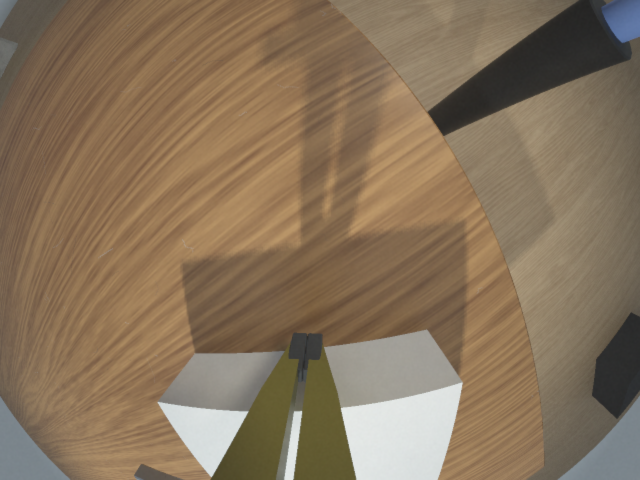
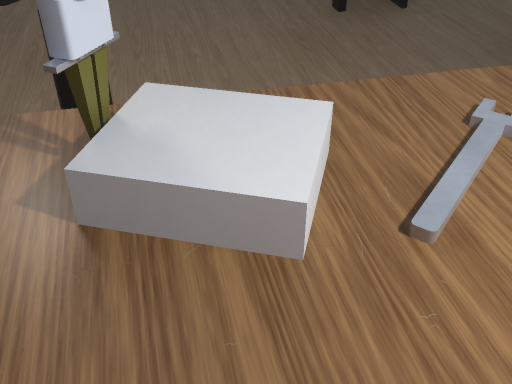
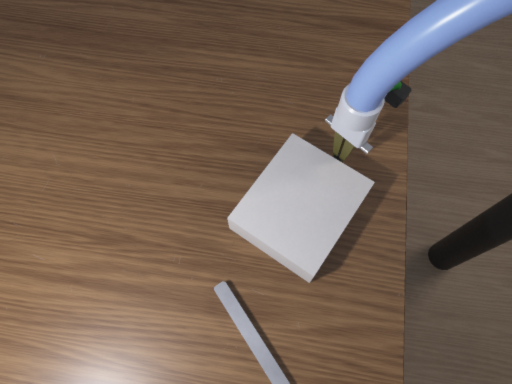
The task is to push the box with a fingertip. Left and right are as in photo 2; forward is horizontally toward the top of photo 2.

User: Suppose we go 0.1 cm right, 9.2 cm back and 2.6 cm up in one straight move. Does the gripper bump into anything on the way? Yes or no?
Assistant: Yes
